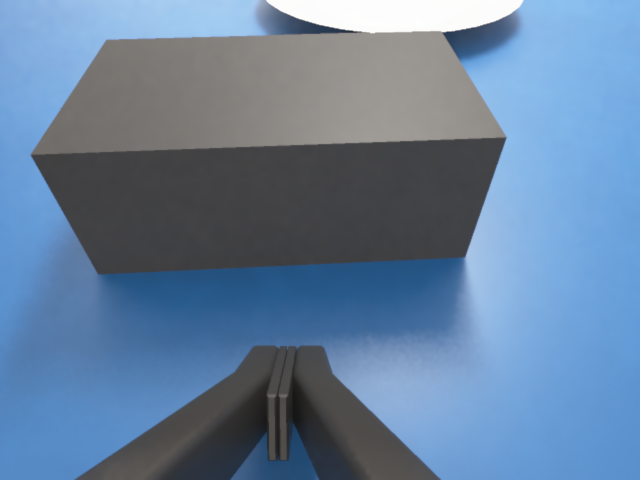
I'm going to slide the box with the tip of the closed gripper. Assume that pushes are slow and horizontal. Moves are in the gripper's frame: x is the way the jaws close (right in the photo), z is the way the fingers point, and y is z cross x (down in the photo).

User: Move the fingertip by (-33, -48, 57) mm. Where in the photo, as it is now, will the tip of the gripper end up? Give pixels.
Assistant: (218, 203)

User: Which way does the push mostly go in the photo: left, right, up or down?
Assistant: up

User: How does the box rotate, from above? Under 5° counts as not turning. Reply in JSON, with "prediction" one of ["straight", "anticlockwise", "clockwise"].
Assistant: {"prediction": "clockwise"}

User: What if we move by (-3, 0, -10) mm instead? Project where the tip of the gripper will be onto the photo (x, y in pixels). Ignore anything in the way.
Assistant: (275, 385)

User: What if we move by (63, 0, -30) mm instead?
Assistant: (550, 423)
